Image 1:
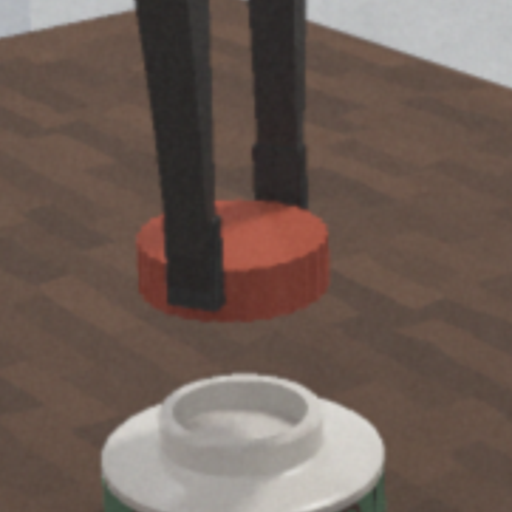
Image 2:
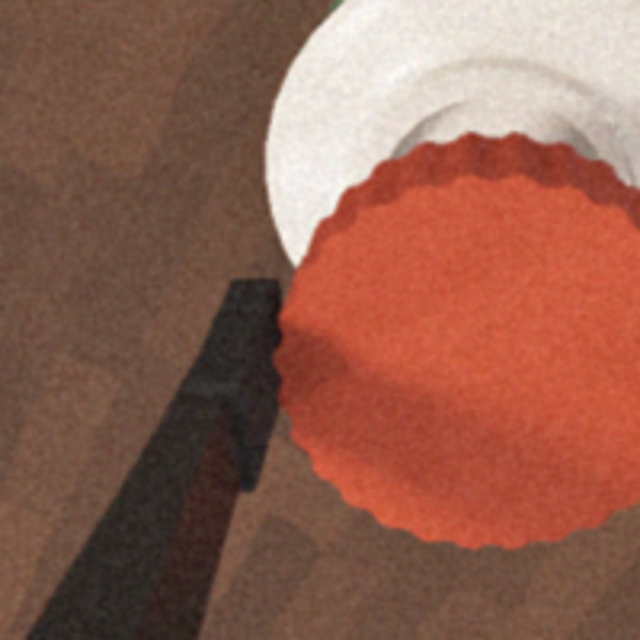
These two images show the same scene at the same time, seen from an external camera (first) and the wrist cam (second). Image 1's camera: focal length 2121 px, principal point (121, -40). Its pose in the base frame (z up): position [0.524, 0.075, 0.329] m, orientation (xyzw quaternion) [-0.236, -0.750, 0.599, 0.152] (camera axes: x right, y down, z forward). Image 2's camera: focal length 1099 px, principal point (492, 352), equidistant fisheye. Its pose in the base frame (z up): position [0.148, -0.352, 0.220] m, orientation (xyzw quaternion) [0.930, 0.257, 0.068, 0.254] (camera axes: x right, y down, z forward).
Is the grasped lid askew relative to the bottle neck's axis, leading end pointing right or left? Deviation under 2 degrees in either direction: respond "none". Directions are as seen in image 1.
none
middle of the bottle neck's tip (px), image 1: (240, 409)
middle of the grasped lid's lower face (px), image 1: (234, 284)
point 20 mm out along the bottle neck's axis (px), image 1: (237, 348)
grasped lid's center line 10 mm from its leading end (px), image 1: (232, 252)
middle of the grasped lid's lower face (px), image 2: (492, 321)
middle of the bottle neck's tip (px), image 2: (494, 209)
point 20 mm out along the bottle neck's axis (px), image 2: (494, 258)
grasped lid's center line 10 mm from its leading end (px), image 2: (492, 357)
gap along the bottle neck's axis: 41 mm
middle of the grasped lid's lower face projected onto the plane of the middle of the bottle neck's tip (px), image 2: (493, 209)
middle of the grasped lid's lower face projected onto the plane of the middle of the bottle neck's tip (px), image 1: (239, 408)
